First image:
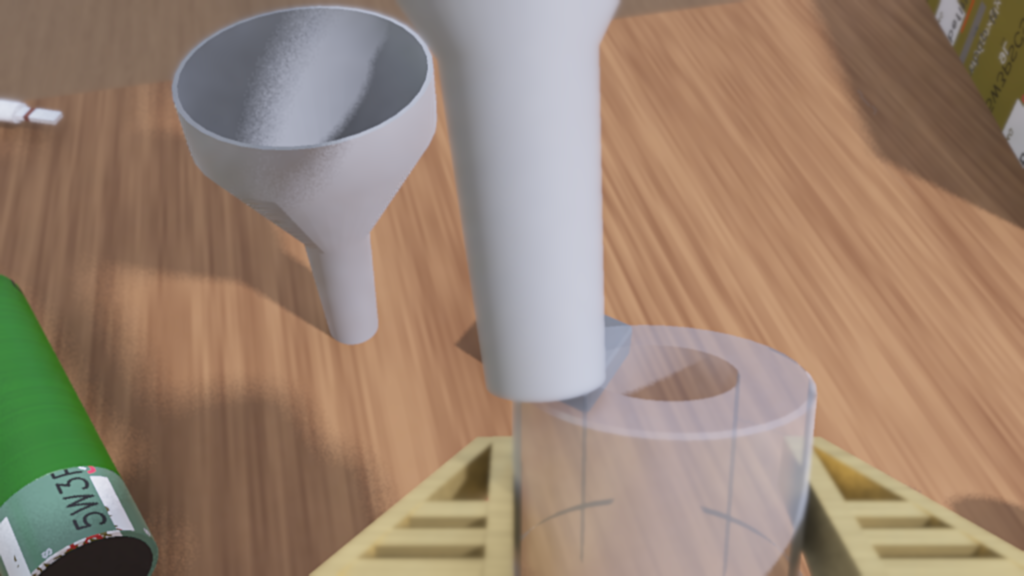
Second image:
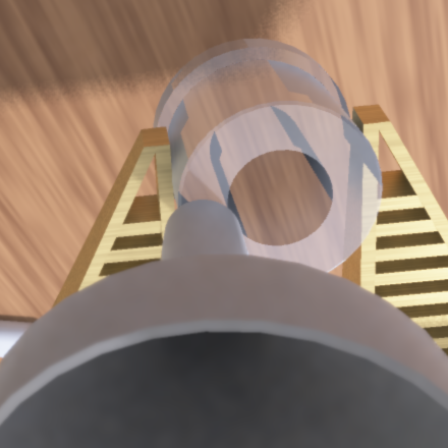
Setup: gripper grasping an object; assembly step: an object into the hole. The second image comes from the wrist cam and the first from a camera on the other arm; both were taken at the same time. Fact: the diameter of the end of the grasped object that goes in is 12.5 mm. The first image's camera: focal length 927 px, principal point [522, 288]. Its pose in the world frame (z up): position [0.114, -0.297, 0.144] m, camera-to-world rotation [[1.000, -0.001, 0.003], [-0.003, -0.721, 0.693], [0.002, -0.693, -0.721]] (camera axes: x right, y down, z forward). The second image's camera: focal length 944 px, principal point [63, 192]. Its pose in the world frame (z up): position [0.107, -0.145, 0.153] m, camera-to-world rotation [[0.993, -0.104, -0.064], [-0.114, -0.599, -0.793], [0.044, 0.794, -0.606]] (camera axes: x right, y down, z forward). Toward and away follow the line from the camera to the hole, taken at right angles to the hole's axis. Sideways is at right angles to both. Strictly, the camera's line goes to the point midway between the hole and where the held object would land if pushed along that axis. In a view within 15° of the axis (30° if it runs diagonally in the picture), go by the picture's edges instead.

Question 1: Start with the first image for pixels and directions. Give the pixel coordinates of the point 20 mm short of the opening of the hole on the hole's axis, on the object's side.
[671, 143]
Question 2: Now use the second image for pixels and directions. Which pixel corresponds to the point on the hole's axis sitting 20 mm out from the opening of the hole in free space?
[315, 271]
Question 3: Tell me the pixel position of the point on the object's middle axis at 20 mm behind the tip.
[207, 305]
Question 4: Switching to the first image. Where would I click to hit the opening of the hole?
[661, 371]
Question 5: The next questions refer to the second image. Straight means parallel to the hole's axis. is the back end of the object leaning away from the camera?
no
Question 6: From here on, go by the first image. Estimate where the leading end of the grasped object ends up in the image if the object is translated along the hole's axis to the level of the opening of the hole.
[545, 387]
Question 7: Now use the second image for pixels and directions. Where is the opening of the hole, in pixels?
[280, 198]
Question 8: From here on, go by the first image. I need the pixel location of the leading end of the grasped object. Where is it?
[545, 380]
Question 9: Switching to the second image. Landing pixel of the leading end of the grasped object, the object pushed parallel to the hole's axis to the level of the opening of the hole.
[202, 232]
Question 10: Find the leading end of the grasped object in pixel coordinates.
[202, 235]
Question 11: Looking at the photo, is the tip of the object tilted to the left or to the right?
To the right.
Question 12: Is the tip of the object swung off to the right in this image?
Yes.
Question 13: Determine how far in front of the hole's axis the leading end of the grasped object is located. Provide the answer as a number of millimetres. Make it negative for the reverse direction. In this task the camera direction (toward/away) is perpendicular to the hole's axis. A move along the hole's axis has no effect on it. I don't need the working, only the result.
-1
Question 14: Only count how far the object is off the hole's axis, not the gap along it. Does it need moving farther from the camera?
No.
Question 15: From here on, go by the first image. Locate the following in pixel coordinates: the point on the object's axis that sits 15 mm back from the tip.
[530, 203]
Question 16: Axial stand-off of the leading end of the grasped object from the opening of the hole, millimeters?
1 mm
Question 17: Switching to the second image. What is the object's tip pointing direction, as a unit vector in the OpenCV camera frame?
[0.11, -0.35, 0.93]
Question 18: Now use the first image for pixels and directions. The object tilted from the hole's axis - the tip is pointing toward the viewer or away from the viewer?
Toward
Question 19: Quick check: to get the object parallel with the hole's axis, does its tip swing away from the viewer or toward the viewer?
Away
